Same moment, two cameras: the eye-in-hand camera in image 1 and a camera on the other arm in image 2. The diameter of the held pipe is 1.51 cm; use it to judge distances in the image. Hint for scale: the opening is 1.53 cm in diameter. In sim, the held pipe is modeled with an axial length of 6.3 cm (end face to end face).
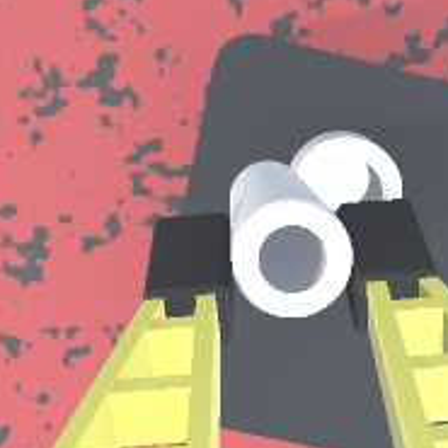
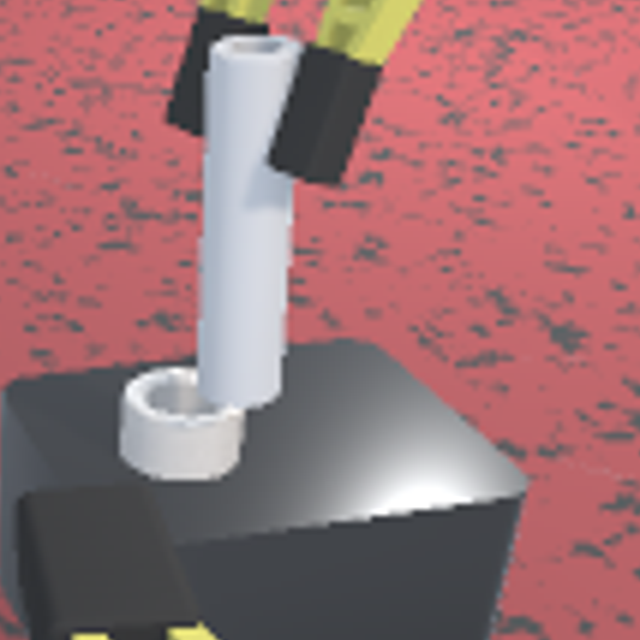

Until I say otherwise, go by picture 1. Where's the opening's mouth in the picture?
(345, 194)
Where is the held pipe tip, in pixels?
(268, 200)
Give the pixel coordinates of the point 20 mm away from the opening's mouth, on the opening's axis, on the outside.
(356, 212)
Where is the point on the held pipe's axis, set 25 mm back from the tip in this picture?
(275, 217)
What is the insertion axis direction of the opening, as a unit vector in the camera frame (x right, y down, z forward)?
[-0.03, -0.23, 0.97]
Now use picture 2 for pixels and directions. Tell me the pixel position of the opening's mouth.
(184, 394)
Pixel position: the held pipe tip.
(238, 388)
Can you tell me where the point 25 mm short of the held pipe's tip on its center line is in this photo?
(244, 262)
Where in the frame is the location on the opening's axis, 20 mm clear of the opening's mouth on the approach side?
(194, 300)
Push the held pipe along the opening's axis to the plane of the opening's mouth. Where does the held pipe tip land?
(233, 429)
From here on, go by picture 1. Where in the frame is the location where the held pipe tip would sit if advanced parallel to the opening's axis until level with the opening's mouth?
(267, 192)
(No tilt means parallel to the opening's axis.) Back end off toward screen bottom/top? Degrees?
Toward screen top, 3°
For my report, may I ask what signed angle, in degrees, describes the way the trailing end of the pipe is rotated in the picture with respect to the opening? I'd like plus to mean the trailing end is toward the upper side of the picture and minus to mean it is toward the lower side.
+3°
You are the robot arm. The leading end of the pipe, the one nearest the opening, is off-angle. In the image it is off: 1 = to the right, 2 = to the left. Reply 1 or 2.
2
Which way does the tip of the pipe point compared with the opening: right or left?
Left
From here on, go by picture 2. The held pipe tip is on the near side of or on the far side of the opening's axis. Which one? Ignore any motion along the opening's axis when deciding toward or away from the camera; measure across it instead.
near side
